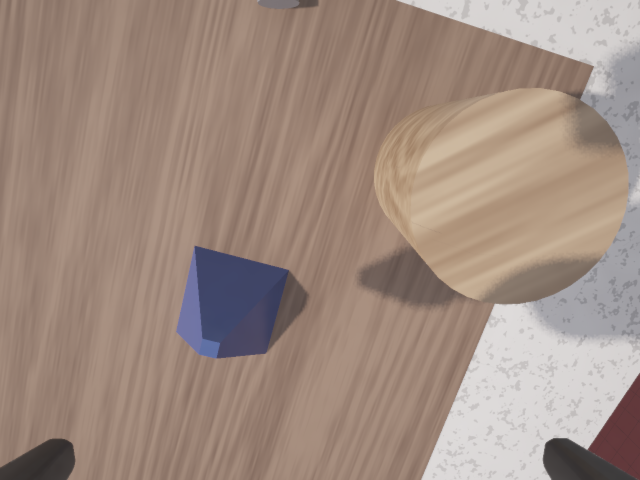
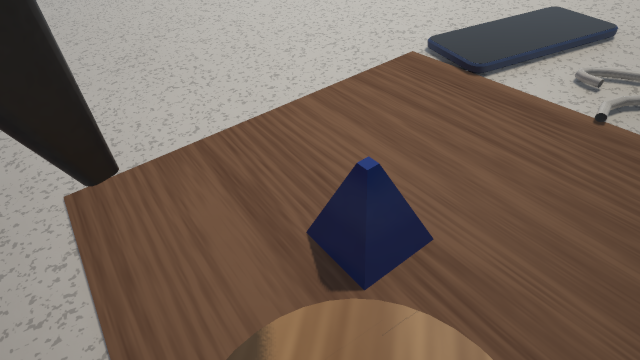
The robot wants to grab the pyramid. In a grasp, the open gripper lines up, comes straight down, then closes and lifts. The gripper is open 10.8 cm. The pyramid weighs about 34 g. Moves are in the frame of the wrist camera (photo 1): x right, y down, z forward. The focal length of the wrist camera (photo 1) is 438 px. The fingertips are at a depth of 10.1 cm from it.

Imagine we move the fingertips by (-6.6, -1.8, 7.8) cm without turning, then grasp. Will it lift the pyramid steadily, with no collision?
Yes.

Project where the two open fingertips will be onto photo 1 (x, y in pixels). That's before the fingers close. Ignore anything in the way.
(20, 315) and (286, 316)

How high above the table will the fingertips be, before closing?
3.1 cm
